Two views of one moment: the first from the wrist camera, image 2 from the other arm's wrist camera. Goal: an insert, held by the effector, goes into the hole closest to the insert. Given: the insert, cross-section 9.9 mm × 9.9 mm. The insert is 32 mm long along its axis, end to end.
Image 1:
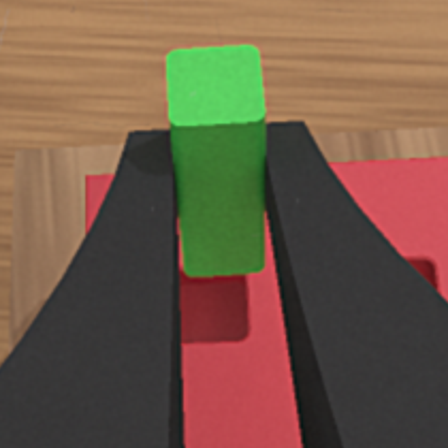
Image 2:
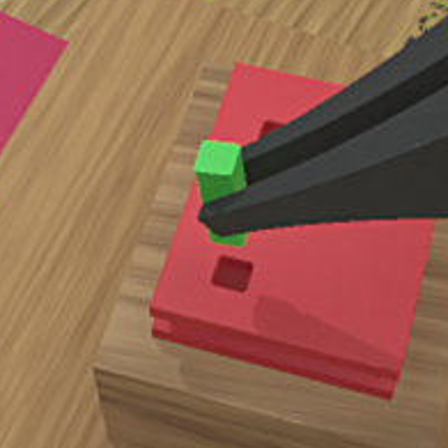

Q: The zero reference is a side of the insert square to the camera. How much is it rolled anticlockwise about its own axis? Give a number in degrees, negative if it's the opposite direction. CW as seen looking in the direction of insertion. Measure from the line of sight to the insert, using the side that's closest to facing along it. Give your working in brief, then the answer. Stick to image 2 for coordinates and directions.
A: Across its tip, its midline runs from (213, 227) to (248, 232)
Square to the camera, that would run from (213, 233) to (248, 226)
So it's rolled about 23° clockwise
Answer: -23

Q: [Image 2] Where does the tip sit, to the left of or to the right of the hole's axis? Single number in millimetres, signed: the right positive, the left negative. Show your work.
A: Tip at (230, 230), hole at (232, 273)
Gap along the axis ≈ 18.8 mm
Pushed straight in, it lands at (229, 263)
Its miss has a component of 3.2 px to the left
Scale that way ≈ 3.51 px/mm
Offset = 3.2 / 3.51 = 0.9 mm
Answer: -0.9

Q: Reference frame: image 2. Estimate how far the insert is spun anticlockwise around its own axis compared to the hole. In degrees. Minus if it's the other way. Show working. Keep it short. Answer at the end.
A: Across its tip, its midline runs from (213, 227) to (248, 232)
Matched to the hole, that would run from (213, 227) to (248, 233)
So it's rolled about 2° anticlockwise
Answer: 2

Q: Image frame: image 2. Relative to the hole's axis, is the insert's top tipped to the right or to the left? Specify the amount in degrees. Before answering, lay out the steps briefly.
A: Tip at (230, 230)
30 mm back along its center line: (217, 162)
If it were straight, that would be at (232, 168)
The difference has a component of 15.3 px to the left
At about 4.01 px/mm, that's 15.3 / 4.01 = 3.8 mm
Its top leans asin(3.8 / 30) = 7° that way, so its tip points to the right
Answer: Left, 7 degrees

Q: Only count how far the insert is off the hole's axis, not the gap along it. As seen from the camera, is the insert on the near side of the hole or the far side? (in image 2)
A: far

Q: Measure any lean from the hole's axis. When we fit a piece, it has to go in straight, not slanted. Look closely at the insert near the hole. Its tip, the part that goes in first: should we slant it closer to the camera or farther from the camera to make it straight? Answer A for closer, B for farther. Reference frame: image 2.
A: B

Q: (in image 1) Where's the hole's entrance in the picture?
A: (208, 304)

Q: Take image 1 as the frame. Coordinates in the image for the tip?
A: (222, 238)

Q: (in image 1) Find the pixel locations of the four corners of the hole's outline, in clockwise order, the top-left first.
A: (169, 269), (245, 265), (249, 339), (171, 342)

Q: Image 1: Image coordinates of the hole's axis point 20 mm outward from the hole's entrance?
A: (199, 248)

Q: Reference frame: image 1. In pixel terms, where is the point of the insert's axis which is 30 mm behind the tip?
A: (215, 96)

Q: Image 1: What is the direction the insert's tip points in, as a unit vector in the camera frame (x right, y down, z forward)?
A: [0.09, 0.61, 0.79]

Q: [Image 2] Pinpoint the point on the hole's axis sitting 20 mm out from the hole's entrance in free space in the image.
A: (234, 237)

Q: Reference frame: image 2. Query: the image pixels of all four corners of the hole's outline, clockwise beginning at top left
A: (220, 254), (254, 262), (245, 293), (210, 284)

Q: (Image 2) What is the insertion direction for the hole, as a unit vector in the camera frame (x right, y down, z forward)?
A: [0.04, 0.50, 0.86]

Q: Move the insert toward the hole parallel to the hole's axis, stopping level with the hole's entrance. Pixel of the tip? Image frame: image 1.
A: (229, 291)

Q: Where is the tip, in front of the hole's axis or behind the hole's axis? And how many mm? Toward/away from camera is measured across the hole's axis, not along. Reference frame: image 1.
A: Behind, 1.4 mm

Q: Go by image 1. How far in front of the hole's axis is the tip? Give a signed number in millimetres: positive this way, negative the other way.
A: -1.4
